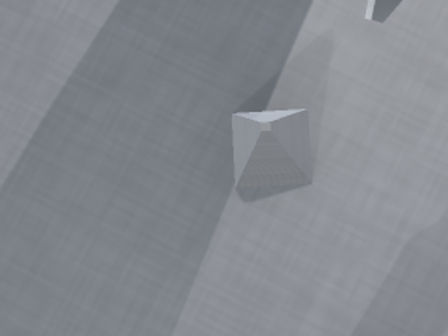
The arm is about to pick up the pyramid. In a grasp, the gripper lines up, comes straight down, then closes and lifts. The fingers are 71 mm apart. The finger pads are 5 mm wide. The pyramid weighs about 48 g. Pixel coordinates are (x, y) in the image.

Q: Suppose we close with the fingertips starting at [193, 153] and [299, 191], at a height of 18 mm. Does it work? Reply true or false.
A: false
